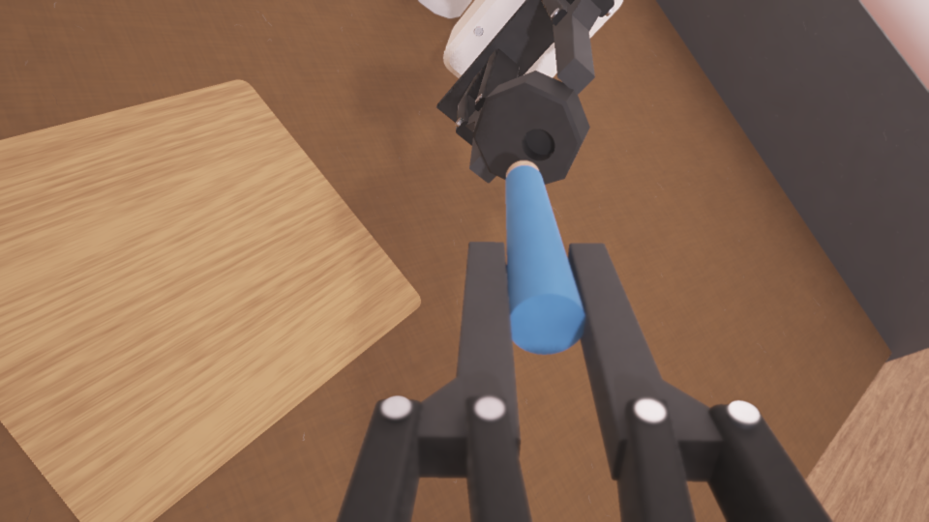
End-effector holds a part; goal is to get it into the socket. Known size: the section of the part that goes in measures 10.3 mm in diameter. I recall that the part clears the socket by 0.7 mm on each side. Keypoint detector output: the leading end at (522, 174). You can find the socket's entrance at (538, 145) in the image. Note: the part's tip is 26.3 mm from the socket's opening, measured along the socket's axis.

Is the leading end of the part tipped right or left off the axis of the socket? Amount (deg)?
left, 19 degrees
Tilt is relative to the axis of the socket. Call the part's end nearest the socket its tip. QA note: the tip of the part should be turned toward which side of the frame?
Right
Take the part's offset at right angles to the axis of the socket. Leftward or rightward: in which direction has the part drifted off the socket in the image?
Rightward
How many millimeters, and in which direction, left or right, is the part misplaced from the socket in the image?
1.5 mm, right
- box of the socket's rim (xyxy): [521, 128, 554, 160]
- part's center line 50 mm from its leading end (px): (536, 260)
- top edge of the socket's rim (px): (539, 129)
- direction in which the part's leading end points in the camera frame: [0.01, -0.54, 0.84]
